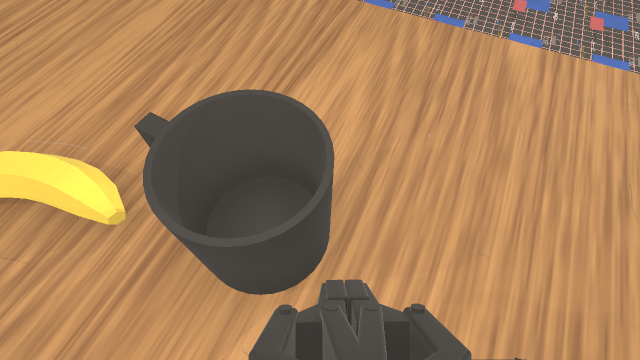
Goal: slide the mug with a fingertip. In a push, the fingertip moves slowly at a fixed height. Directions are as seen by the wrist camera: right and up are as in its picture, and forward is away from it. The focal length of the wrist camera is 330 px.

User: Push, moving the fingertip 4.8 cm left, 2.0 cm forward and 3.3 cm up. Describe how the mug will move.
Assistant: It slides, and turns clockwise by about 15° (seen from above).

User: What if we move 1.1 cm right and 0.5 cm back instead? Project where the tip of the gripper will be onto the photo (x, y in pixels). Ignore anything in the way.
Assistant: (371, 309)

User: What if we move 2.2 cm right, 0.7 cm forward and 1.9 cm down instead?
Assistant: (392, 341)

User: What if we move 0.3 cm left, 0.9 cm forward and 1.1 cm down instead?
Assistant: (335, 322)

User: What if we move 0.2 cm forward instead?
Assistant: (343, 303)

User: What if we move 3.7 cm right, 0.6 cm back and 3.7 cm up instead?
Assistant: (438, 219)

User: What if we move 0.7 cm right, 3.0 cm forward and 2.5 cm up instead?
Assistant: (352, 233)

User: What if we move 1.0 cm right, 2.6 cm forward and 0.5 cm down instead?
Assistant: (359, 295)

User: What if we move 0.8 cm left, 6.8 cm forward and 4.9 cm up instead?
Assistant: (322, 186)
